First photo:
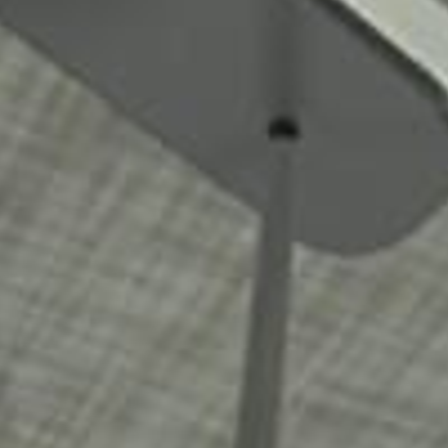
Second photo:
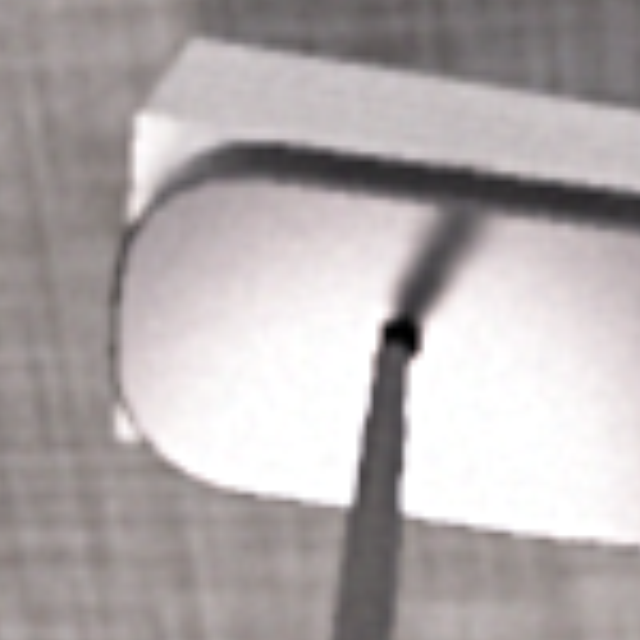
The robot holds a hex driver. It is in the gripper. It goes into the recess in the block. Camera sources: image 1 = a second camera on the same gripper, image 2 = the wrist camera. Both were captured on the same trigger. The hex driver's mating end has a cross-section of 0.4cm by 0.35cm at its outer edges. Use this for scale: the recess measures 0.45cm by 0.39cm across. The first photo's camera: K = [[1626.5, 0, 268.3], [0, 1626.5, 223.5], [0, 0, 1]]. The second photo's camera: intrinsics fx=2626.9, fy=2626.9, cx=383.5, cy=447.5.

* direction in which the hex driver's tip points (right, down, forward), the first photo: [0.05, -0.47, 0.88]
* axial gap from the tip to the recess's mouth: 4.8 mm
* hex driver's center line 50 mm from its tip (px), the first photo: x=263, y=373

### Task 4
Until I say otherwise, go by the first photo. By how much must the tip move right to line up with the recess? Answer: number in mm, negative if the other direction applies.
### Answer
-0.2
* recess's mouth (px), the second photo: x=401, y=339
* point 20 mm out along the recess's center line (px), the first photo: x=281, y=220
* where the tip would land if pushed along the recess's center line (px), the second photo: x=399, y=340
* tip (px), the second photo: x=391, y=363
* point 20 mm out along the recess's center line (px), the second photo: x=364, y=440

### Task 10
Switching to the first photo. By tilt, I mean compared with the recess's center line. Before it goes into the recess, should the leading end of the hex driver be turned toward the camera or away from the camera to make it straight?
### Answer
toward

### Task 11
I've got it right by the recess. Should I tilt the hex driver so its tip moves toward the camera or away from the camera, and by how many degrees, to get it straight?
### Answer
Tip toward the camera, 6.3°

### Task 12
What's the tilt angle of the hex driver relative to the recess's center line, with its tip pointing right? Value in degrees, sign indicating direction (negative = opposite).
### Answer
1.8
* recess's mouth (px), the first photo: x=283, y=130
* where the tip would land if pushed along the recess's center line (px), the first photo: x=284, y=130

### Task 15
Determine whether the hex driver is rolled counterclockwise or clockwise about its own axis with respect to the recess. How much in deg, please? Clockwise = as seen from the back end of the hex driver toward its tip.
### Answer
Can't tell exactly from this view: somewhere between 14.0° clockwise and 17.0° counterclockwise. I'd look again from closer, or from another side.
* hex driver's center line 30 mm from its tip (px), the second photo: x=370, y=561
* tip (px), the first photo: x=284, y=150

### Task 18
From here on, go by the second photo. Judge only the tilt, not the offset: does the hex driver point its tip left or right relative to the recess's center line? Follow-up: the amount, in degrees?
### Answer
left, 6.1°

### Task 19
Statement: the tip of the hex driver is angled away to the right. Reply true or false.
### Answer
false

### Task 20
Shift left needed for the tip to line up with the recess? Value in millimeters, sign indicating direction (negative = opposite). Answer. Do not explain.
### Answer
0.0
